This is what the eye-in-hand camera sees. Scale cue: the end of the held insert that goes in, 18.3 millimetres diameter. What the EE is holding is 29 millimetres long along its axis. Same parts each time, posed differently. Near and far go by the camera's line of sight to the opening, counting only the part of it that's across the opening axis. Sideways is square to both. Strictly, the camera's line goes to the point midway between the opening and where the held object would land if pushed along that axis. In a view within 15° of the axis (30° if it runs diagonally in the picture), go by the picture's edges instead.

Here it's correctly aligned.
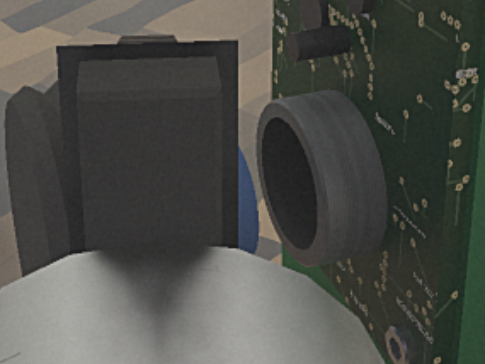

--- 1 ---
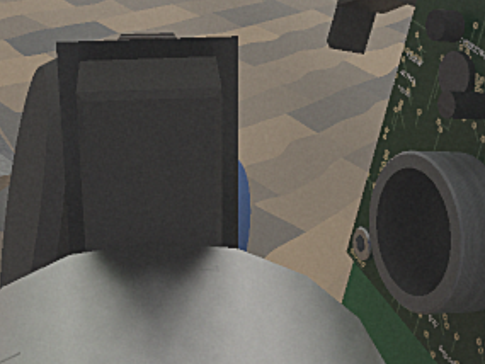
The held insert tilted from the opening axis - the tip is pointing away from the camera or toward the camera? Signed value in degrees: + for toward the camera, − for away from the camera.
6.2
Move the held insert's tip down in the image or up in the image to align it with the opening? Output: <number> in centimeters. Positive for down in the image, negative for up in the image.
0.2
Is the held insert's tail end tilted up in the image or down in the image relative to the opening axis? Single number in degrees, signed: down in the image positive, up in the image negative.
-5.2
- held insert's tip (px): (228, 221)
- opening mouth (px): (411, 230)
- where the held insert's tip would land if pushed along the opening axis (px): (413, 220)

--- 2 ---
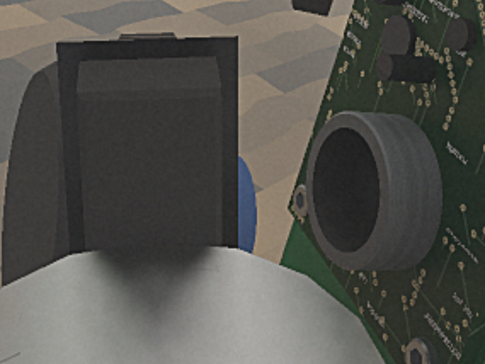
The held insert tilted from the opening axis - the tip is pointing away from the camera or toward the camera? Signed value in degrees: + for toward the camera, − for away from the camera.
3.7
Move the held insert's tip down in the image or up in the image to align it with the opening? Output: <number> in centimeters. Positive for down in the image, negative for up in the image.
-0.4
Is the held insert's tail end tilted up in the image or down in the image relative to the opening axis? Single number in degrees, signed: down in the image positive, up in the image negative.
-1.1
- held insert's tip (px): (231, 217)
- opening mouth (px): (344, 189)
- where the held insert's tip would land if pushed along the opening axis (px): (358, 219)

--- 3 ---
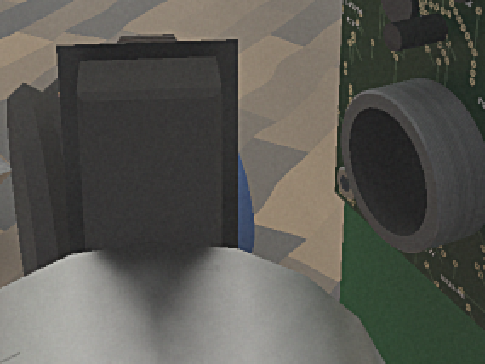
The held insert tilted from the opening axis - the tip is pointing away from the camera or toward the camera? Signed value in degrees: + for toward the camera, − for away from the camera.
7.2
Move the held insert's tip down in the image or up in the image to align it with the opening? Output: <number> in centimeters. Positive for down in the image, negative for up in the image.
0.2
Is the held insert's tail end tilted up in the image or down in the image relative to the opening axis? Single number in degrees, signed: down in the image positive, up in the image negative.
-5.0
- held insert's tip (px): (232, 196)
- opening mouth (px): (385, 171)
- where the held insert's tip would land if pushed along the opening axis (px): (369, 158)

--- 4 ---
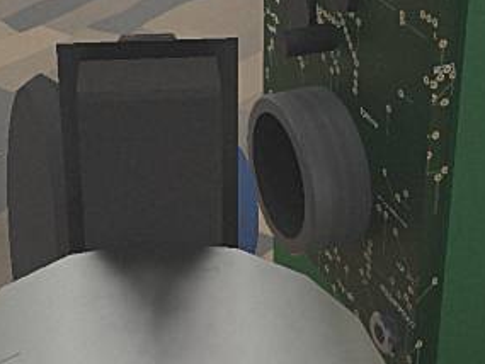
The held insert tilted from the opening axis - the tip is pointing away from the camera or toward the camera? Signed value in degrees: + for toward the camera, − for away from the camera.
-3.3
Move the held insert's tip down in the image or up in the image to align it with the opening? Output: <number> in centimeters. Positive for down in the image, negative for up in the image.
-0.3
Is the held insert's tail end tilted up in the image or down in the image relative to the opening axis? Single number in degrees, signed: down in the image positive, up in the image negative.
-5.4
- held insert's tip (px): (233, 203)
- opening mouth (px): (277, 174)
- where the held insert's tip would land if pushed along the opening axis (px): (292, 190)

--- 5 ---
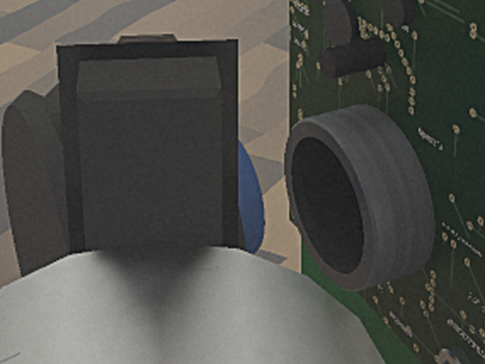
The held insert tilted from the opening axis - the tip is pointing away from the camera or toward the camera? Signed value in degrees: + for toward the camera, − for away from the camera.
-0.5
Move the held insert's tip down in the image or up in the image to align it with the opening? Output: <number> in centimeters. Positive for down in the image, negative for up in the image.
0.5
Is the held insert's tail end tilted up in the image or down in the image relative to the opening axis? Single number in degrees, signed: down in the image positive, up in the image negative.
-0.7
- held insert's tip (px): (235, 189)
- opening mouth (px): (325, 204)
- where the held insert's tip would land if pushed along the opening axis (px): (294, 173)

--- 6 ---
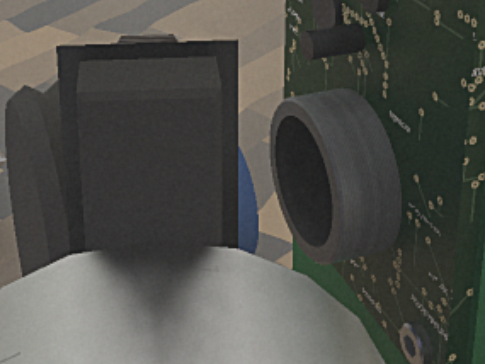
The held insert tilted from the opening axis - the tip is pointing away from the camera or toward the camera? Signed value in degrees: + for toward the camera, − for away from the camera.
0.1
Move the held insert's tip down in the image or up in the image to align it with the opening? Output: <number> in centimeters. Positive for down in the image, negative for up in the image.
0.0
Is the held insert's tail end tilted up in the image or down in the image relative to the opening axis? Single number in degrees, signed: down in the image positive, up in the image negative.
-0.1
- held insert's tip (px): (234, 194)
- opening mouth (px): (302, 180)
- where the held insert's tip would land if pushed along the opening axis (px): (301, 179)

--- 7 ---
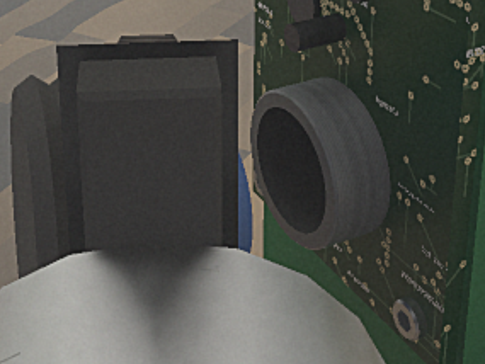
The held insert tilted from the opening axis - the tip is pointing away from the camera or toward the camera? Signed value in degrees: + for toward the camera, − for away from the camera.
7.4
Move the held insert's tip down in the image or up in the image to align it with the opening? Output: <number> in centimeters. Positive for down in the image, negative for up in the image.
-0.2
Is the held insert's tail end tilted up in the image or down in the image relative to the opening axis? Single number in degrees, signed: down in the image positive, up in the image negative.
-9.3
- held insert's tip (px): (232, 201)
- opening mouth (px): (289, 169)
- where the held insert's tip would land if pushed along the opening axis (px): (300, 180)
